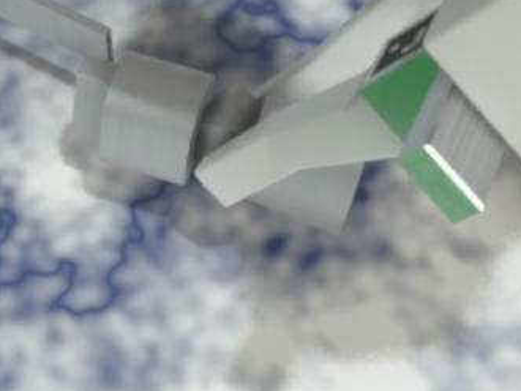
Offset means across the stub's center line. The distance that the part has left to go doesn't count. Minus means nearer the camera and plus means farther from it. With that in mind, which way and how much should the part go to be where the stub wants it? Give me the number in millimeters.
+9.9 mm

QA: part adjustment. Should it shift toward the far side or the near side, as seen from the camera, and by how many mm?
Far side, 9.9 mm

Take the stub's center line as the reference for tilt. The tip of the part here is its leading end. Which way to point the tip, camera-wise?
Away from the camera.

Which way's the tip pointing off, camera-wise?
Toward the camera.

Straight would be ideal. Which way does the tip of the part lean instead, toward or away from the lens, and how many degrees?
Toward the lens, 5°

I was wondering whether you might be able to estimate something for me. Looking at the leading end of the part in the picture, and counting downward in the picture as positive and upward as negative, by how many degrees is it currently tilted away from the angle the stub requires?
+10°

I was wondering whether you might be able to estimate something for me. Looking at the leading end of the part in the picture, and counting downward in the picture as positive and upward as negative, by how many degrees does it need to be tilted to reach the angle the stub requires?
-10°

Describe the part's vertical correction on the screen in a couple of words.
Move it up

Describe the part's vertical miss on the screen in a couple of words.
Too far down

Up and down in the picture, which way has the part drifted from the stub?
Down
